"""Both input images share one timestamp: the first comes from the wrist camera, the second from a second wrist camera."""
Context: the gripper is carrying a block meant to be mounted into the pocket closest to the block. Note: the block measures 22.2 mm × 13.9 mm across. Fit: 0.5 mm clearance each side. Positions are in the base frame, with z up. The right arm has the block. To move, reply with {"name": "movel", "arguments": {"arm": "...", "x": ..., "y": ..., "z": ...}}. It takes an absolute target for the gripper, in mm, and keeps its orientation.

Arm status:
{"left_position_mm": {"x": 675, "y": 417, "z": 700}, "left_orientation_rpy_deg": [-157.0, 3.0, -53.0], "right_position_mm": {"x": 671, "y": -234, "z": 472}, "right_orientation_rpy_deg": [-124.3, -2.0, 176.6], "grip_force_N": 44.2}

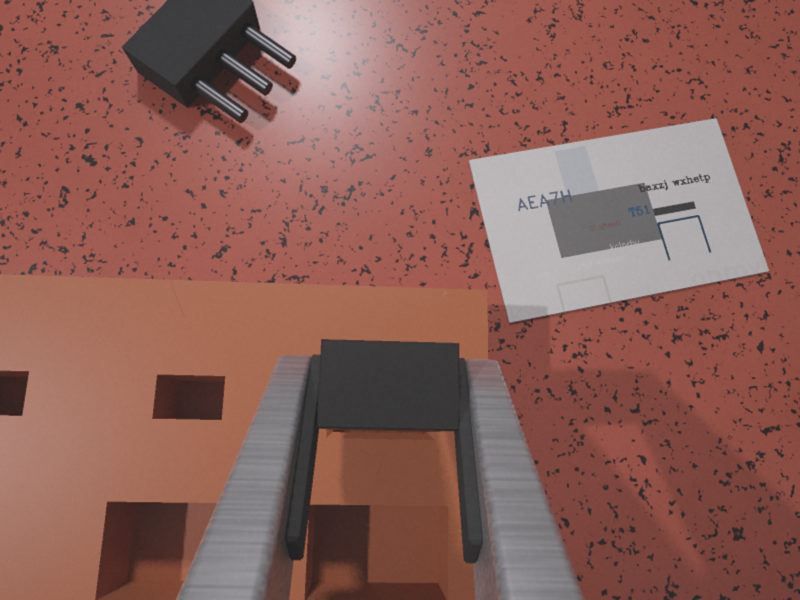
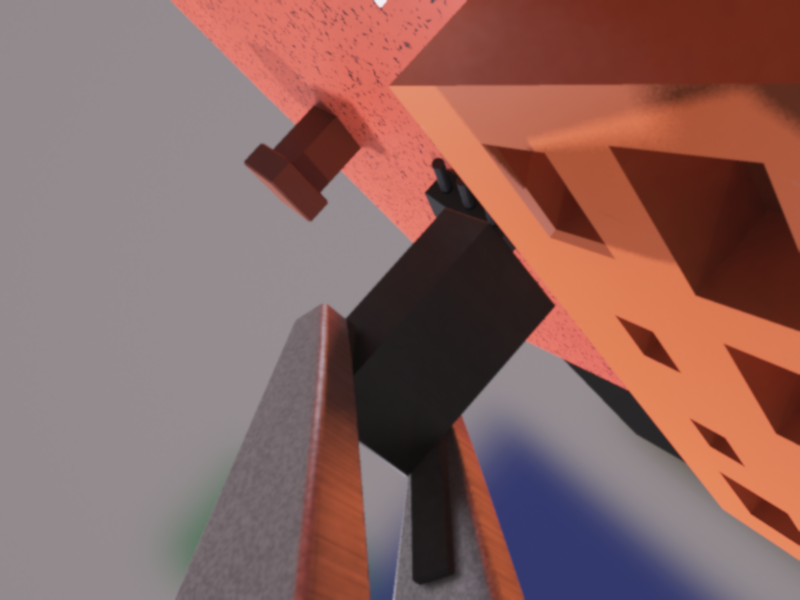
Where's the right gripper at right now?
{"x": 671, "y": -234, "z": 472}
